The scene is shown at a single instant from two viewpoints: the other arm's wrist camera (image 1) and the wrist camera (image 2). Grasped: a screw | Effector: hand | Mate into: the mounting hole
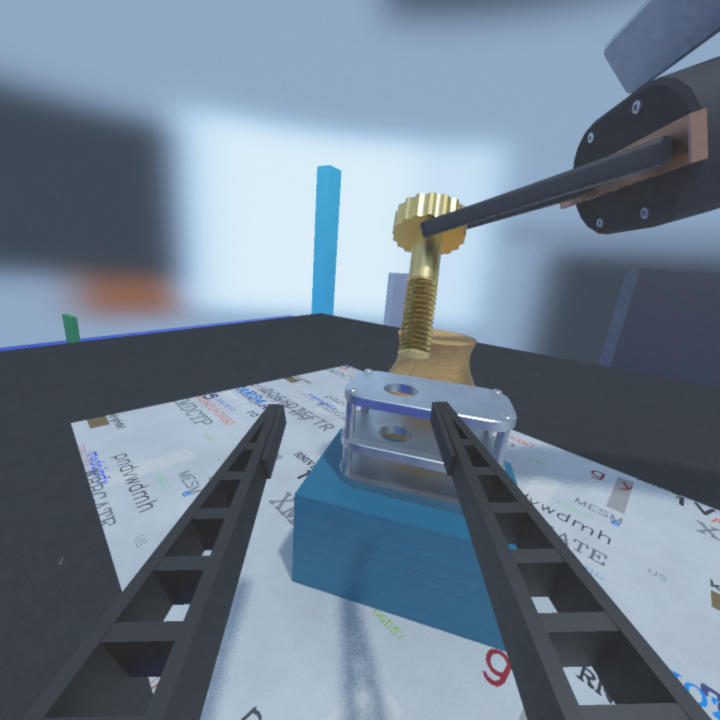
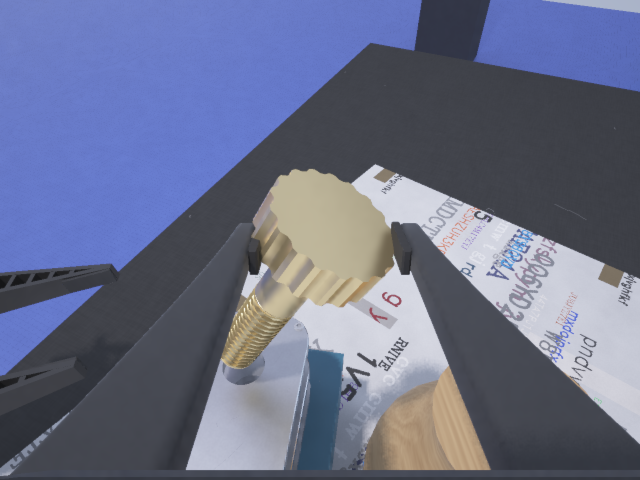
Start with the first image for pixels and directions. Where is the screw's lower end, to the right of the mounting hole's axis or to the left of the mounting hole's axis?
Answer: Right

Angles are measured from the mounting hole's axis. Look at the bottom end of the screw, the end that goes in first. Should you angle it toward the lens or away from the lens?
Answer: away

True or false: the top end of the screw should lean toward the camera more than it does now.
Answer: True

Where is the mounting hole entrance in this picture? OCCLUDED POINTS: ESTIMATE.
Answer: [400, 389]

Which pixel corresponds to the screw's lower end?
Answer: [413, 355]

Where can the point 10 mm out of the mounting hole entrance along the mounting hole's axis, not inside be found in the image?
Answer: [403, 371]

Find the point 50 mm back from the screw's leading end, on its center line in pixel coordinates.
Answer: [424, 262]

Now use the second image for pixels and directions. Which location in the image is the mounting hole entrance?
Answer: [243, 365]

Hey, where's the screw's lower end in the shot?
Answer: [236, 349]

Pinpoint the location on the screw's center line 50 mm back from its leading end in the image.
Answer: [293, 276]

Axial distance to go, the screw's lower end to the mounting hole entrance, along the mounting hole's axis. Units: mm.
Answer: 19 mm

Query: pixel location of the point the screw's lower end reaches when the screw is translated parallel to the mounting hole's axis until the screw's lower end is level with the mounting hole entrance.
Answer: [242, 374]

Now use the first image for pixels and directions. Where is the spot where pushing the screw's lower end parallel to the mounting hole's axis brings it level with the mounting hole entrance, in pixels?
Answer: [408, 390]

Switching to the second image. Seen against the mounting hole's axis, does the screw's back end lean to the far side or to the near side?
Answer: Near side

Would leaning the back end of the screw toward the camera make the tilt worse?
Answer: Yes
